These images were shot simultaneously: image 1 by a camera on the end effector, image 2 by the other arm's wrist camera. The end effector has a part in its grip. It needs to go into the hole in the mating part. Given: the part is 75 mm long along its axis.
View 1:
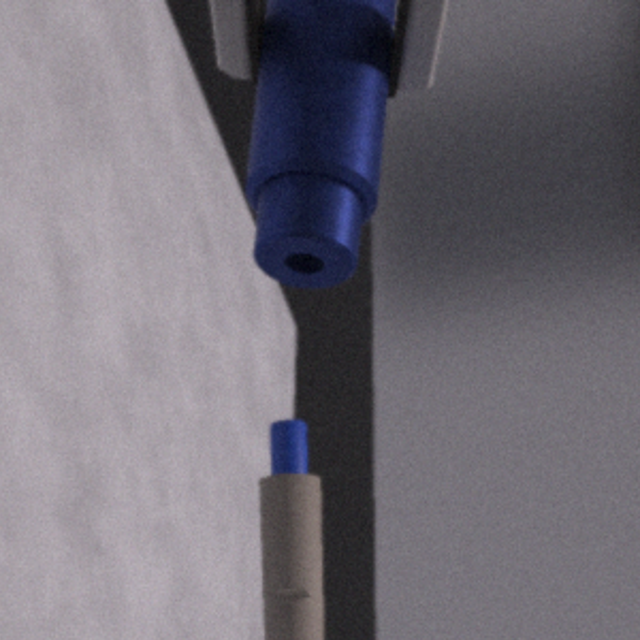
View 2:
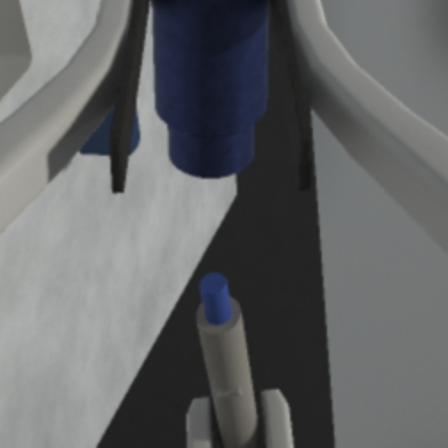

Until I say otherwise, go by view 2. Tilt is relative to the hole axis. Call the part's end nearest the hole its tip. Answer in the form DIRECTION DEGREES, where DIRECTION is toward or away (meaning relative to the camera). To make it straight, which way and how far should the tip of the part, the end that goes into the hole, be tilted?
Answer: away 5

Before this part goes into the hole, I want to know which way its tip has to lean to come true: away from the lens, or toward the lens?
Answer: Away from the lens

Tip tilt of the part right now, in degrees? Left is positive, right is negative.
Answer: +7°

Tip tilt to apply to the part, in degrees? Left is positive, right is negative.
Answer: -7°

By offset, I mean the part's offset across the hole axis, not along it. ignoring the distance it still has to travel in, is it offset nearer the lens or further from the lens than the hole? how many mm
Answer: nearer the lens, 2.3 mm

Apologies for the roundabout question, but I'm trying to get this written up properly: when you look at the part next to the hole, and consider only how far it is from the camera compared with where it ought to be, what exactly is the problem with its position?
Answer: It's too close to the camera
